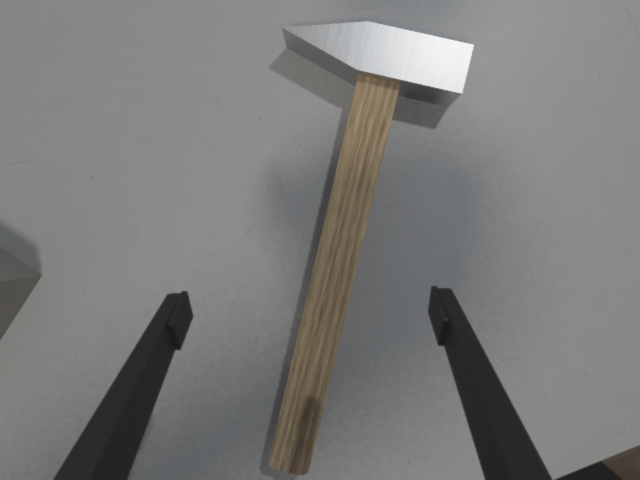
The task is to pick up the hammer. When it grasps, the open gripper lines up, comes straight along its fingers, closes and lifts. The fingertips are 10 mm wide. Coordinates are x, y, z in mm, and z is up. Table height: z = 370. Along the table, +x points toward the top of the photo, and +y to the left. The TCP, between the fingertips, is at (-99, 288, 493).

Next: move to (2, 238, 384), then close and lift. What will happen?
It's held firmly, and lifts cleanly.
